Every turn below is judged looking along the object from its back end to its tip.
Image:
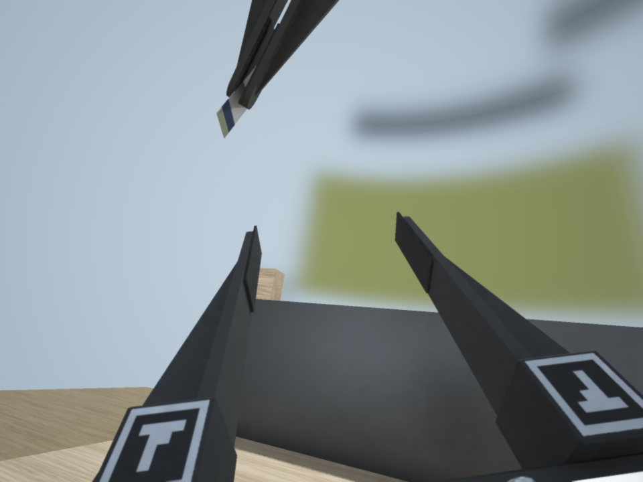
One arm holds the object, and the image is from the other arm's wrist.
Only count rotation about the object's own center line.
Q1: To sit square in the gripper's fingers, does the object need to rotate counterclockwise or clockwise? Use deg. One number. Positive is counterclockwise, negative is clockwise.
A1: 18.1
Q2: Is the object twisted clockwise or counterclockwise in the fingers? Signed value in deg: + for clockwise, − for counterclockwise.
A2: 18.1
